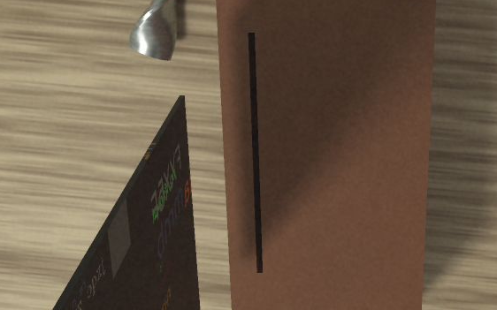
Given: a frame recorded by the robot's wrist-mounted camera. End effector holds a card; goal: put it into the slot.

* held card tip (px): (192, 228)
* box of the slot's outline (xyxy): [248, 37, 262, 268]
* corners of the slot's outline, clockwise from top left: (248, 37), (254, 37), (262, 268), (256, 268)
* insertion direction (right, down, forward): [0.03, -0.29, 0.96]
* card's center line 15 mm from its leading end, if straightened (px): (172, 277)
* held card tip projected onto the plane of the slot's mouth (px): (207, 191)
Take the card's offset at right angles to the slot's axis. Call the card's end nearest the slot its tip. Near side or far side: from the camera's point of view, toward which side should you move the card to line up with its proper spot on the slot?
Near side
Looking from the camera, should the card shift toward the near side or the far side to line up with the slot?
Near side
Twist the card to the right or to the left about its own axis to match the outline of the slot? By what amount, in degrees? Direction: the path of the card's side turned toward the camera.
0°
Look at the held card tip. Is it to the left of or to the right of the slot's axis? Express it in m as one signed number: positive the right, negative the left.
-0.0074
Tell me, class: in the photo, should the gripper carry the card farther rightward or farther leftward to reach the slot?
It should carry it farther rightward.
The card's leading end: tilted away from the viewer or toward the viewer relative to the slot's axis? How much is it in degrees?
away, 1°
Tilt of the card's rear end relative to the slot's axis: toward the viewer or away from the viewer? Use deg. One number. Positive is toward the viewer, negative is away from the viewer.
1
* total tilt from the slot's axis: 2°
